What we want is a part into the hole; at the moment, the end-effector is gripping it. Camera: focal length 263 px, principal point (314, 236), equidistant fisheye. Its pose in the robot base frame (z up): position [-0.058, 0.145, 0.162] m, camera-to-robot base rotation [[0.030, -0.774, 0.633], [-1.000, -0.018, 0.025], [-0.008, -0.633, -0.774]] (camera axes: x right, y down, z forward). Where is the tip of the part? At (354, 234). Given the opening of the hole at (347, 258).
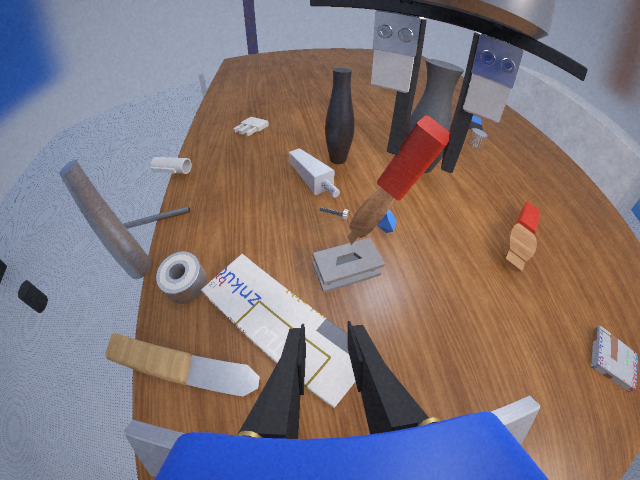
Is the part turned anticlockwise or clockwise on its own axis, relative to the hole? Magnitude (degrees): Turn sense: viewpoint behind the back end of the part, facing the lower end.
35 deg anticlockwise
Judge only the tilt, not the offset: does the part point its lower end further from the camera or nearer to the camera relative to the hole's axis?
Further
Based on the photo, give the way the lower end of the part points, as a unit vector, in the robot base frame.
[0.11, 0.31, -0.95]
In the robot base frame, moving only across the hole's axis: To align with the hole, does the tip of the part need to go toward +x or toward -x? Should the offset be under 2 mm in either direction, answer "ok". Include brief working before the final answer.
Move to the right ≈ -2.1 mm, along [-0.18, -0.98, 0.00]
Move further from the camera ≈ -19.1 mm, along [0.98, -0.18, 0.00]
x: -2.1 × -0.18 + -19.1 × 0.98 = -18.3 mm
So: -x
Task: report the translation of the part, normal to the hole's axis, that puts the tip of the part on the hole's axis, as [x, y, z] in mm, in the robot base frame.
[-18.4, 5.6, 0.0]
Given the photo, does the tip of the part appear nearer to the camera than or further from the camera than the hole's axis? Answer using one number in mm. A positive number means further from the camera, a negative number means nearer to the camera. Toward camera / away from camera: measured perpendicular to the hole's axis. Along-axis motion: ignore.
19.1
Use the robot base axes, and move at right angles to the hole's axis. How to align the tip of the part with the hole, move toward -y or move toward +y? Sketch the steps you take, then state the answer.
Move to the right ≈ -2.1 mm, along [-0.18, -0.98, 0.00]
Move further from the camera ≈ -19.1 mm, along [0.98, -0.18, 0.00]
y: -2.1 × -0.98 + -19.1 × -0.18 = 5.5 mm
So: +y
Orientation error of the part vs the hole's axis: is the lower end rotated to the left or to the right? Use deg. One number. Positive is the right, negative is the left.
-19
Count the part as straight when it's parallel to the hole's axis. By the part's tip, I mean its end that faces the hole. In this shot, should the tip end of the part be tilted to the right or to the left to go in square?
It should be tilted to the right.
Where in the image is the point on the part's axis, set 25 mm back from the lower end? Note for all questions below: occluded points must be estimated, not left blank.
(370, 214)
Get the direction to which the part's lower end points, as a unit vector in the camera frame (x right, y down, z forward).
[-0.30, 0.51, 0.81]
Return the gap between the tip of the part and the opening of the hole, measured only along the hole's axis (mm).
2.8
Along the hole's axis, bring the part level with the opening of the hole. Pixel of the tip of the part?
(354, 237)
